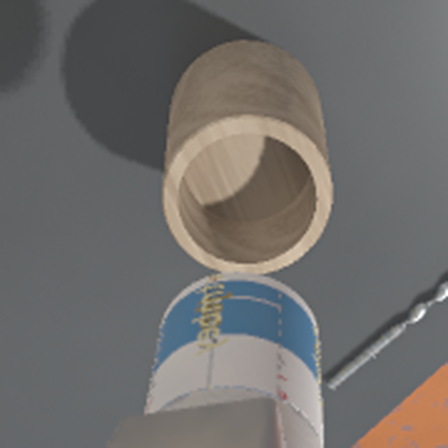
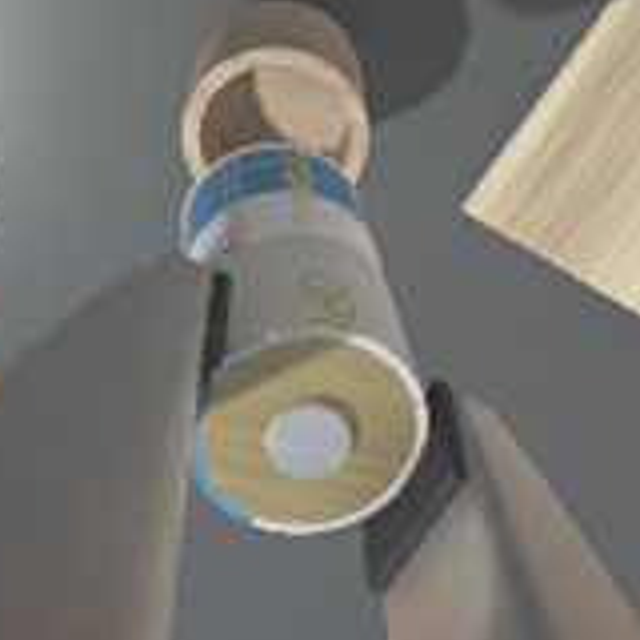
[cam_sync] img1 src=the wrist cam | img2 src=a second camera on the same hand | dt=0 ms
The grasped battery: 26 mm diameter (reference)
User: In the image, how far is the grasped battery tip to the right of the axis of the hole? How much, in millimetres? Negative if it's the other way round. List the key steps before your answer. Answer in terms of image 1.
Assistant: Leading end at (239, 343), hole at (247, 203)
Gap along the axis ≈ 39.4 mm
Pushed straight in, it lands at (238, 208)
Its miss has a component of 8.9 px to the left
Scale that way ≈ 5.19 px/mm
Offset = 8.9 / 5.19 = 1.7 mm
Answer: -1.7

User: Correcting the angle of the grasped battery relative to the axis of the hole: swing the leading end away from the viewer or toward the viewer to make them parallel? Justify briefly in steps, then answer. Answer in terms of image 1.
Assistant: If it were straight, the grasped battery would be seen about 40° from end-on
It's seen about 35° from end-on
Its rear end leans 40 - 35 = 5° toward the viewer, so its leading end points away from the viewer
Answer: toward

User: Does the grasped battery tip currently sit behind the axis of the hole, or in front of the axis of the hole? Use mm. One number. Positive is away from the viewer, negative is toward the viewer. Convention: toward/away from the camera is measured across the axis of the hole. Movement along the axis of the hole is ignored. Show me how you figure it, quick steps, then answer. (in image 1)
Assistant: Image 1: leading end at (239, 343), hole at (247, 203)
Image 2: leading end at (272, 225), hole at (275, 138)
Let g be the gap along the axis, d the offset away from image 1's camera, and s the offset to the right in image 1
s ≈ -1.7 mm
In image 1 it looks 20.9 mm out along the axis: 0.51 g + 0.86 d + 0.01 s = 20.9
In image 2 it looks 12.4 mm out along the axis: 0.36 g - 0.55 d + 0.75 s = 12.4
Solving: g = 39.4 mm, d = 0.9 mm
Answer: 0.9

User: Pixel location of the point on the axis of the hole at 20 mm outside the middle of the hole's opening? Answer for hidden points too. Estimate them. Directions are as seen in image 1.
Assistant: (248, 266)

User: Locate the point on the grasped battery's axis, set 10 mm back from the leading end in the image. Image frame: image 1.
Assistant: (236, 381)

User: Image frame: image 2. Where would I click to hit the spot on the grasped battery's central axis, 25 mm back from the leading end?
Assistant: (287, 314)

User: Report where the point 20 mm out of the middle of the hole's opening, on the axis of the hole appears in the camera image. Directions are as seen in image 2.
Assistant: (273, 184)

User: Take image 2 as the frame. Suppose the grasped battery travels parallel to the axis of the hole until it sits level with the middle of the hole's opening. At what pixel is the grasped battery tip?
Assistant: (276, 127)

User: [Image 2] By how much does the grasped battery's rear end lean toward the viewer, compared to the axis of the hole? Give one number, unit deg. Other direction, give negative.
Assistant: -1
